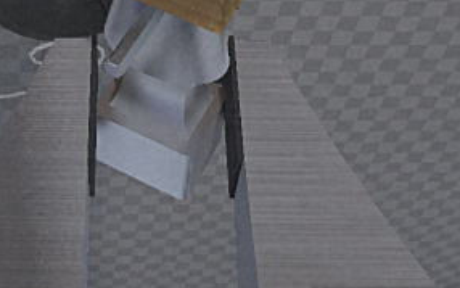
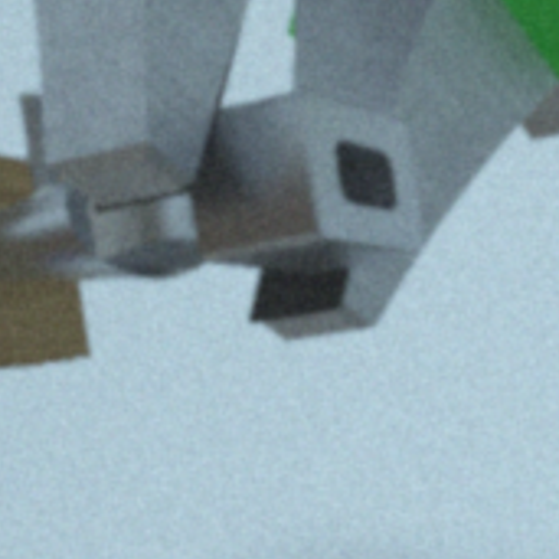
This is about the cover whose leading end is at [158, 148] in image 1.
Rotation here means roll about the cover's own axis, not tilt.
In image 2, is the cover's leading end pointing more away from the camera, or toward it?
Toward
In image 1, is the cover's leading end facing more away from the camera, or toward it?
Away
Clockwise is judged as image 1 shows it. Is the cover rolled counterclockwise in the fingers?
No
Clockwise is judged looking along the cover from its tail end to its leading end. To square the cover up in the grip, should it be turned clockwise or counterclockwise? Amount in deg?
Counterclockwise, 28 degrees
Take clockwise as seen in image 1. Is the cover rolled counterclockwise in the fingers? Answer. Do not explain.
No
